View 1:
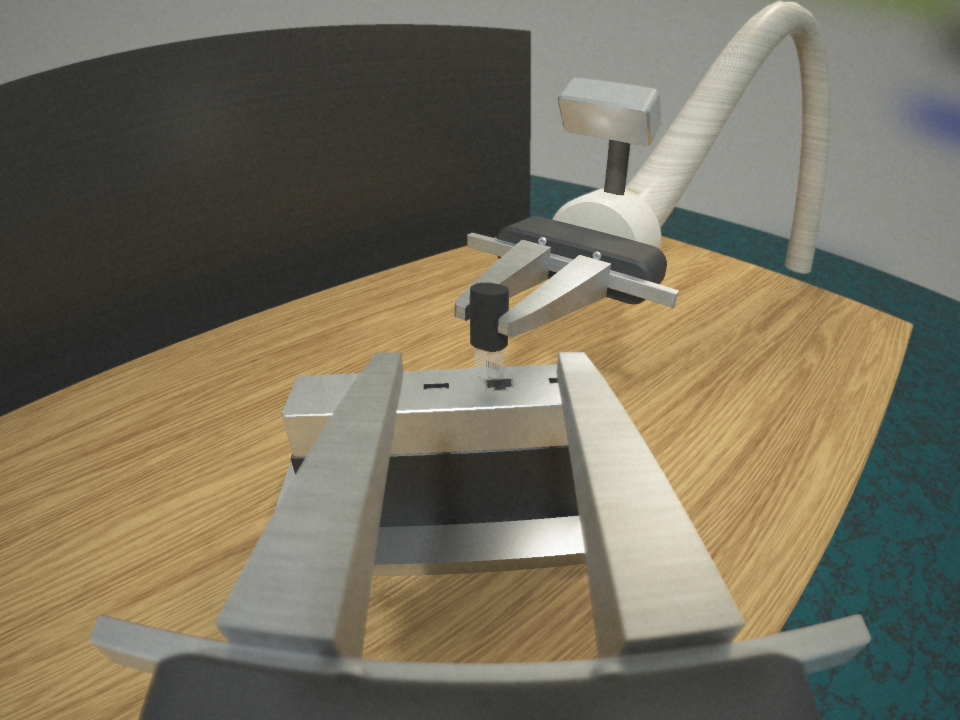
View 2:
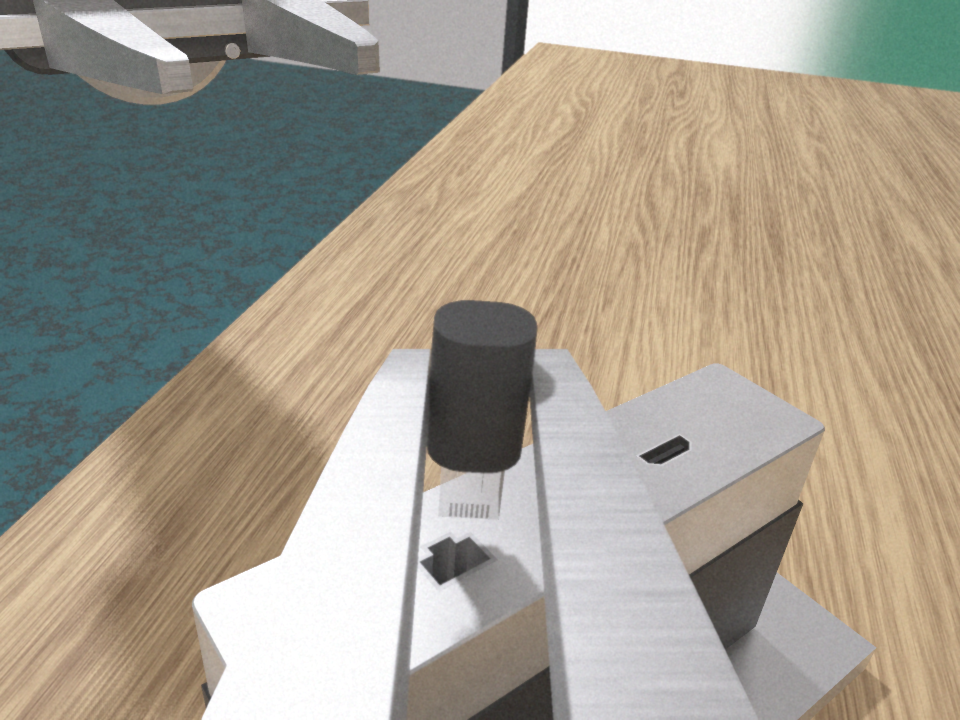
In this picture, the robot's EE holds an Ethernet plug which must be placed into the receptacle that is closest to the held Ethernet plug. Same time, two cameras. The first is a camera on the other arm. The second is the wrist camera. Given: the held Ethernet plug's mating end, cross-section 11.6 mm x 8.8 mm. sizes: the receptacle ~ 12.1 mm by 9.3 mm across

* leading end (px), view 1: (488, 372)
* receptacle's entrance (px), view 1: (499, 383)
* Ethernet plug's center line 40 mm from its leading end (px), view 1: (489, 293)
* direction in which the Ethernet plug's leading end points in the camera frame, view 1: [0.00, 0.88, 0.47]
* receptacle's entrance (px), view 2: (455, 560)
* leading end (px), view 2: (468, 506)
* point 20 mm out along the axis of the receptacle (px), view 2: (460, 482)
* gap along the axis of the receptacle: 9 mm
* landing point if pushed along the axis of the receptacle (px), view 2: (466, 538)
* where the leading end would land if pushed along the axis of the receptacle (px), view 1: (489, 387)
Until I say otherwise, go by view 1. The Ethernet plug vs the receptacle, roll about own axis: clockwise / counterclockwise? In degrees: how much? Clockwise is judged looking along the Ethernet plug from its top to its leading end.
clockwise, 37°
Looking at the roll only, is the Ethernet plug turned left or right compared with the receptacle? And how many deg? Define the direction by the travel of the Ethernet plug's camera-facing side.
left, 37°
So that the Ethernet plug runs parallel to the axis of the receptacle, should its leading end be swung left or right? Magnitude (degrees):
right, 1°
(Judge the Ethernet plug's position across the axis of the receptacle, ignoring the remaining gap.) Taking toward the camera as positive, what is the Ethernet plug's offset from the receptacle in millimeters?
4 mm
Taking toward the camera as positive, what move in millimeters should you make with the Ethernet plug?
-4 mm
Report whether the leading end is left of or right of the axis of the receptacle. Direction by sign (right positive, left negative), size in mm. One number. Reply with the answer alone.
-5
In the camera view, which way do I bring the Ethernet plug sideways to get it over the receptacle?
To the right
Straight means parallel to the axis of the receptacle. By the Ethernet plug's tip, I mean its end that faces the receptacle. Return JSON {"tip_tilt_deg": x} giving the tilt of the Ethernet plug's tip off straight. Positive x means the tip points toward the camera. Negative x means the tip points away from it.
{"tip_tilt_deg": 2}
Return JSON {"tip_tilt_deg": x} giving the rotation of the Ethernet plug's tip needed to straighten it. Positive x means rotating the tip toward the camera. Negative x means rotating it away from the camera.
{"tip_tilt_deg": -2}
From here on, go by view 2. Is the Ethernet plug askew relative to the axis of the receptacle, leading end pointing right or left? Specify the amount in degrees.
left, 1°
